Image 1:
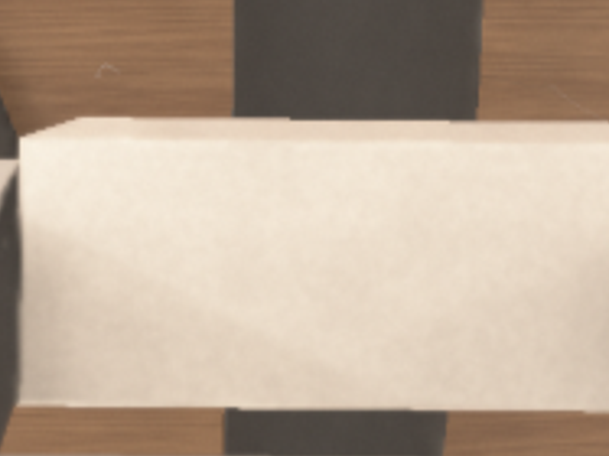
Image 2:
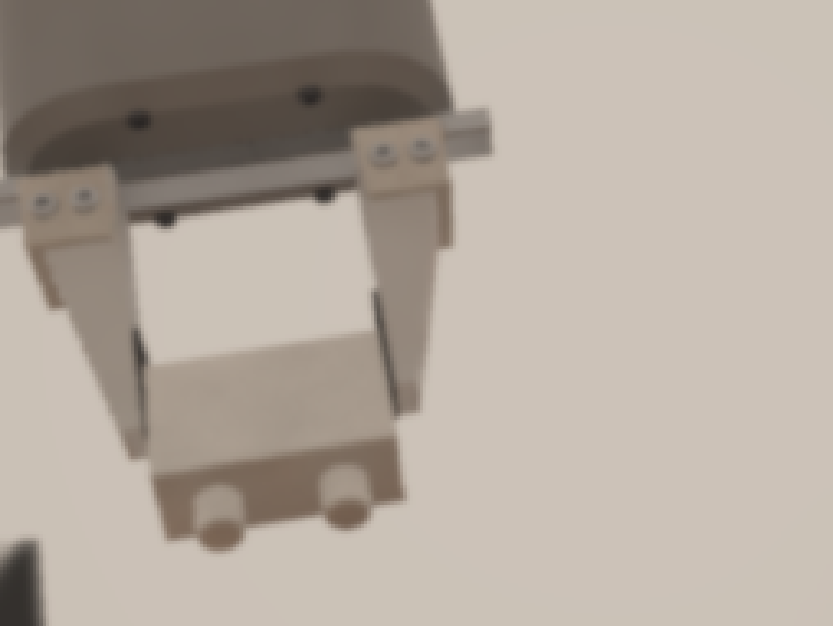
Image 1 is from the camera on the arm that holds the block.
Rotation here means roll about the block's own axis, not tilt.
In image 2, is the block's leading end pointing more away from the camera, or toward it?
Toward
